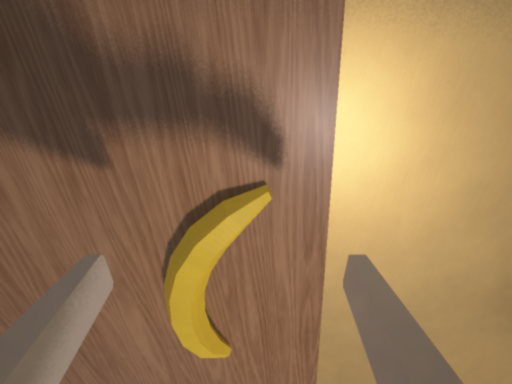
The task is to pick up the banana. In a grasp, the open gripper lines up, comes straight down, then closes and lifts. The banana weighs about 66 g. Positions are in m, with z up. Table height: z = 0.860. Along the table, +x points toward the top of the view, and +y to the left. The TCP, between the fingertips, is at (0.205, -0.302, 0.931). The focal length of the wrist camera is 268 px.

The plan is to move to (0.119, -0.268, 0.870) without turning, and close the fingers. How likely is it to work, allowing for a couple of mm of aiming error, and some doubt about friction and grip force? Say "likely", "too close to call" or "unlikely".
likely

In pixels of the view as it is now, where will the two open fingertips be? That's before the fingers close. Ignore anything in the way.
(134, 294) and (253, 293)

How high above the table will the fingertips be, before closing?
0.010 m
